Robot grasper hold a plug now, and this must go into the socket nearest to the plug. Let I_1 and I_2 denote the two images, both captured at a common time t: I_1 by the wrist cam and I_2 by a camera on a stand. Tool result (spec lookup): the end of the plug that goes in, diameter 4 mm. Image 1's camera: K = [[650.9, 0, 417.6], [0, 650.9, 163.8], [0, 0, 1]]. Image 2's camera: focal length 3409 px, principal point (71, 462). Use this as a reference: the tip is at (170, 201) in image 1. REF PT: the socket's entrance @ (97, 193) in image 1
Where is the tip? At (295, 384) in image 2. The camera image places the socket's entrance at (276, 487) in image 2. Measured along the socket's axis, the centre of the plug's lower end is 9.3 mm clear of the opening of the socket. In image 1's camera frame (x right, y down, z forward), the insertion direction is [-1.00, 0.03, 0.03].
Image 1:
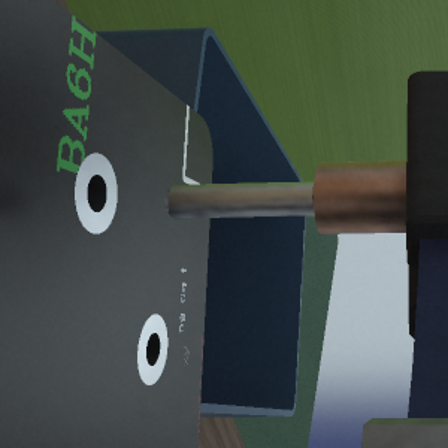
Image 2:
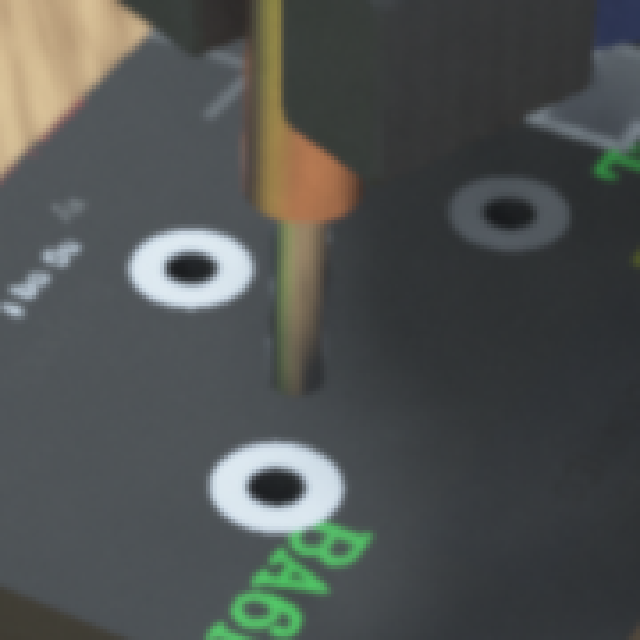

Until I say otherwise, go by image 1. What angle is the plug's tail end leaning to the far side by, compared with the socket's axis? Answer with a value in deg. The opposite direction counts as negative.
0
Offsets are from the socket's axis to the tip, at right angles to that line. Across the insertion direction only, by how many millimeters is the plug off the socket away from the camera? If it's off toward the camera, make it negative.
-0.9 mm
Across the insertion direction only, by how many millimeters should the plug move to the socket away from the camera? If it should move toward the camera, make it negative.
+0.9 mm
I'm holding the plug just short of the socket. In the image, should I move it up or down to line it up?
up
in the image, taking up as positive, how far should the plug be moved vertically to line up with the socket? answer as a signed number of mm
+1.2 mm
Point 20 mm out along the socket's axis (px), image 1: (261, 189)
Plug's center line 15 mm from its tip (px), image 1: (295, 198)
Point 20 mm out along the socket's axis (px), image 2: (281, 275)
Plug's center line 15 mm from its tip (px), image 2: (301, 219)
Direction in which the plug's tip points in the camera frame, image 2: [0.02, 0.75, 0.67]
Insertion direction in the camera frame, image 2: [0.02, 0.75, 0.67]
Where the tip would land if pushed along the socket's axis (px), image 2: (292, 479)
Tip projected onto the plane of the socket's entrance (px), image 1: (93, 203)
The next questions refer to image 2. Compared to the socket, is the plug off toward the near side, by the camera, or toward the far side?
Toward the far side, 0.9 mm.
